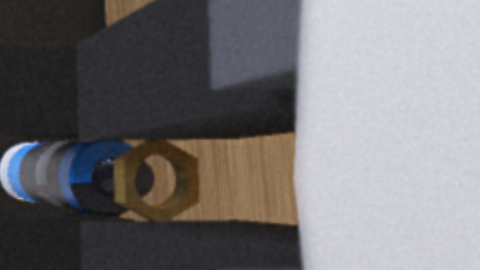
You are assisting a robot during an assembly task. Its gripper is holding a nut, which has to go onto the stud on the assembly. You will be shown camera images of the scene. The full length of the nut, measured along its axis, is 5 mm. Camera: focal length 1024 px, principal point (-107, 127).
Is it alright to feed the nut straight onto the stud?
Yes. It's lined up and straight, so push it straight on.
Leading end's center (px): (149, 179)
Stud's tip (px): (134, 178)
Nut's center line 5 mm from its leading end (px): (161, 180)
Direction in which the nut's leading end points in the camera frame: [-0.05, 0.03, 1.00]
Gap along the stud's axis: 8 mm
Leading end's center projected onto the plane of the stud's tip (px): (132, 178)
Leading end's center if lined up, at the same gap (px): (151, 179)
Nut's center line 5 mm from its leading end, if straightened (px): (161, 180)
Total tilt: 0°
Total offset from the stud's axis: 0 mm
